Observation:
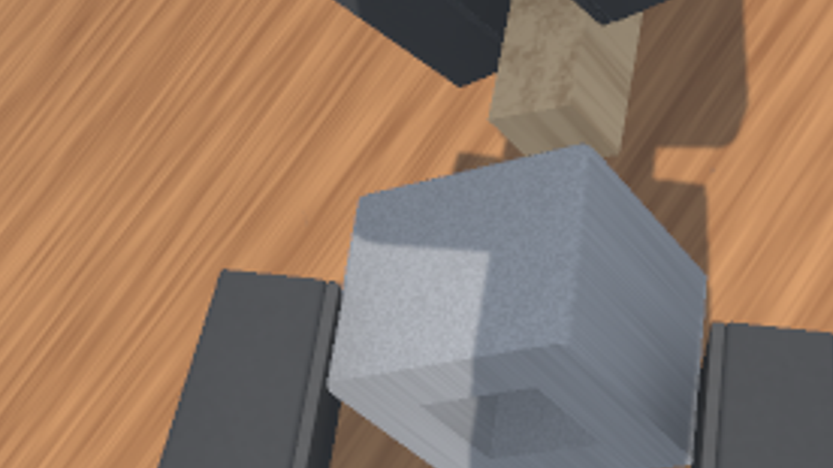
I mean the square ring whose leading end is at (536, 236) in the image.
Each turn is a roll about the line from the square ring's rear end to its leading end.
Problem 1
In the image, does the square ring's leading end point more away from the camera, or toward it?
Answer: away
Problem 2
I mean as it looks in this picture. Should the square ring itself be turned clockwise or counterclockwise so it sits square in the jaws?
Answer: clockwise
